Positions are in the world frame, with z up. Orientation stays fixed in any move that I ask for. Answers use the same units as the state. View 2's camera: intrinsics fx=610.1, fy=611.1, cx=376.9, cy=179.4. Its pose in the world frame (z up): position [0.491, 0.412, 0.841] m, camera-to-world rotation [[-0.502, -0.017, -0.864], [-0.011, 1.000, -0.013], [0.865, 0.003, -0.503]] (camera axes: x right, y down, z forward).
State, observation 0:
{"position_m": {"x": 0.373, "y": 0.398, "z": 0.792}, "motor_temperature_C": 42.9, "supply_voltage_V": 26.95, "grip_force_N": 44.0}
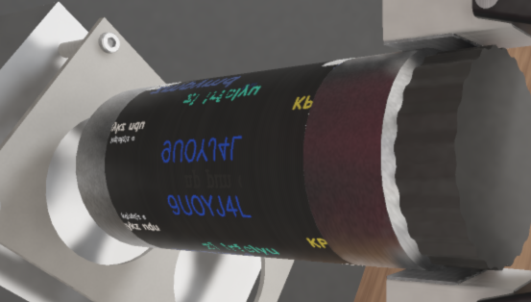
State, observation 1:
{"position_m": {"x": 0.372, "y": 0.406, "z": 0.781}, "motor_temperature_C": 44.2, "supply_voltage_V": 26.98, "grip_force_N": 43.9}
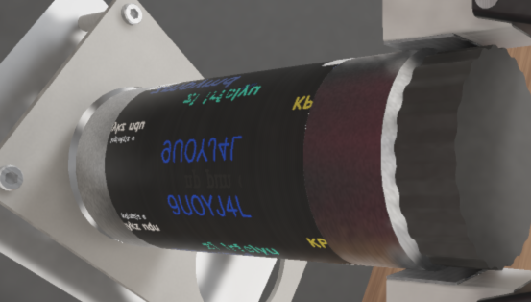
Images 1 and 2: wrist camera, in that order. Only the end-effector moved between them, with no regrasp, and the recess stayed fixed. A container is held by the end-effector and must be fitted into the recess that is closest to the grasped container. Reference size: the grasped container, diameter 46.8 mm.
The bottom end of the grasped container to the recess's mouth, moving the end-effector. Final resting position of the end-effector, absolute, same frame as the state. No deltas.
{"x": 0.370, "y": 0.405, "z": 0.777}
